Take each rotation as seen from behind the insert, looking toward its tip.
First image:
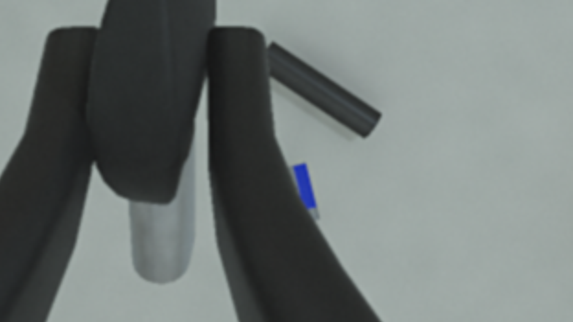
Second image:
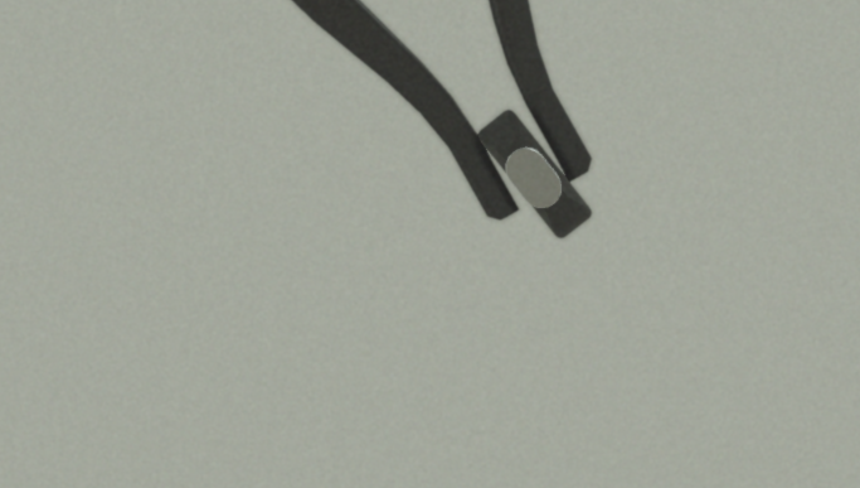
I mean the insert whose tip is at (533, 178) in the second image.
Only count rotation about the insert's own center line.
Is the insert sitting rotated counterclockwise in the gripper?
no
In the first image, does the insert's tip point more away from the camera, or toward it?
away
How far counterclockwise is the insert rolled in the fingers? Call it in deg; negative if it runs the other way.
-9
